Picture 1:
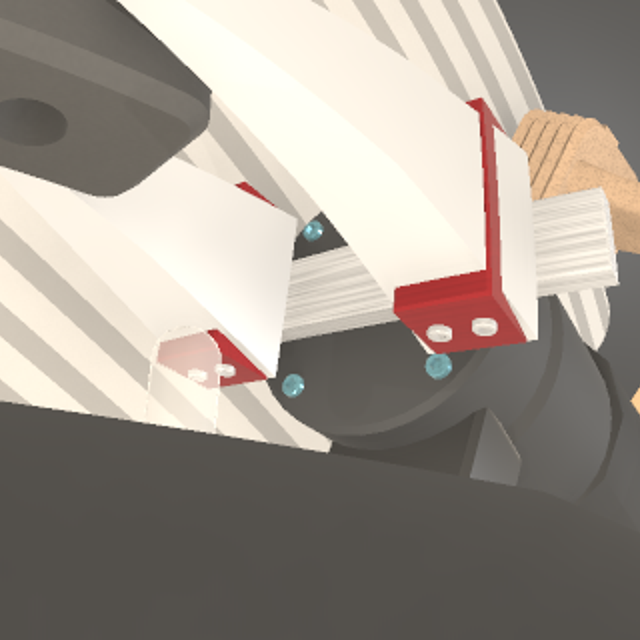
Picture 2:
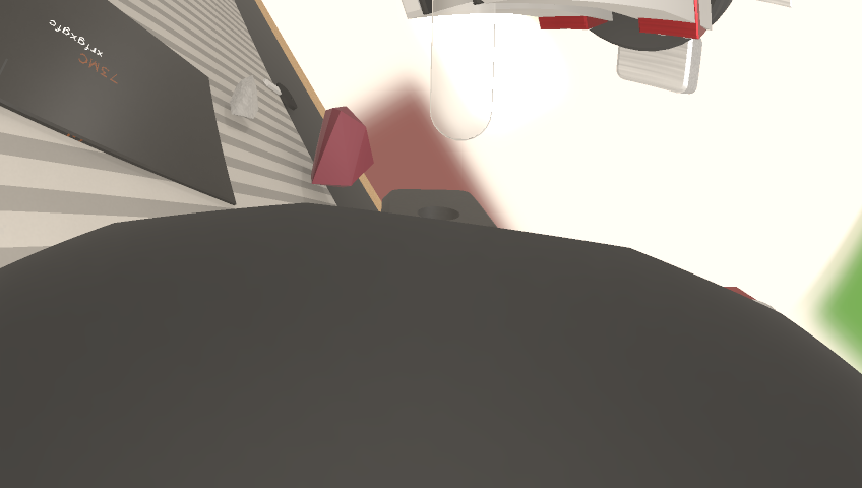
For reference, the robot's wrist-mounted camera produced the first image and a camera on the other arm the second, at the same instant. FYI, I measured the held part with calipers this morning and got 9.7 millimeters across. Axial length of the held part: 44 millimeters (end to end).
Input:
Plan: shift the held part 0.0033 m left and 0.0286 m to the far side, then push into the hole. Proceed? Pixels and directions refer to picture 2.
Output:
Yes. It's already straight, so go ahead.
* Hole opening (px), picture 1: (27, 123)
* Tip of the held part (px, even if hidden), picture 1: (189, 328)
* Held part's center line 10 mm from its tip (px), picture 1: (182, 397)
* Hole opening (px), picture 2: (438, 213)
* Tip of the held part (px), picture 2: (459, 140)
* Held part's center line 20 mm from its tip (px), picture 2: (463, 15)
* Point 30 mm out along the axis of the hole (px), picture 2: (445, 92)
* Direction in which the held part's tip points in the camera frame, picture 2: [-0.02, 0.92, 0.40]
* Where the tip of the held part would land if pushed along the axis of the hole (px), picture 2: (450, 265)
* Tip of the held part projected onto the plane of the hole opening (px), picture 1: (199, 194)

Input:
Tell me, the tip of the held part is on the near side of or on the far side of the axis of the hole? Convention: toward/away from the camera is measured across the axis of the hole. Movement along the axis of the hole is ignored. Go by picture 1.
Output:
Far side

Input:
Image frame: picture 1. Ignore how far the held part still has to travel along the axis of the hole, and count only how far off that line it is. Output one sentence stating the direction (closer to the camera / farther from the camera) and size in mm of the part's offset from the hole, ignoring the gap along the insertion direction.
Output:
The part is 13.3 mm farther from the camera.
